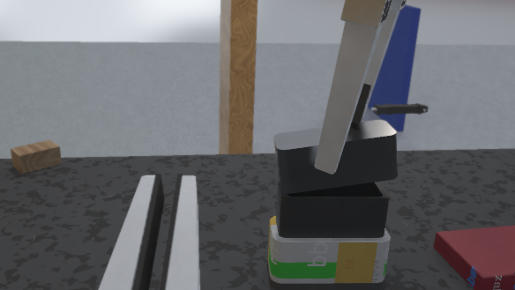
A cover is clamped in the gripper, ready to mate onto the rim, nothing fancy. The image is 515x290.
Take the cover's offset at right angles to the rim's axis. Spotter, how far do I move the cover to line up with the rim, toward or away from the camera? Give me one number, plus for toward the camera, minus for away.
+3 mm
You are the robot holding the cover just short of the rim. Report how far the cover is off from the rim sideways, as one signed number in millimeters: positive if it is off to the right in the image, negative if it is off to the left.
+1 mm
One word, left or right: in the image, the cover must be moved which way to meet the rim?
left
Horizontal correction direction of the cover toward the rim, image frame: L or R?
L
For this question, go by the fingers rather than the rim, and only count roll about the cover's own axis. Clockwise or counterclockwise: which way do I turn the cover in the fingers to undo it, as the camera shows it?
clockwise
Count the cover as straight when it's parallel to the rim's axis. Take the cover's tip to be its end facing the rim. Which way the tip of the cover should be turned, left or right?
It should be turned to the left.
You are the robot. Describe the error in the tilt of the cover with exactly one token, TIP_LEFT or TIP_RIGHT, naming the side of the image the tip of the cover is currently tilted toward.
TIP_RIGHT
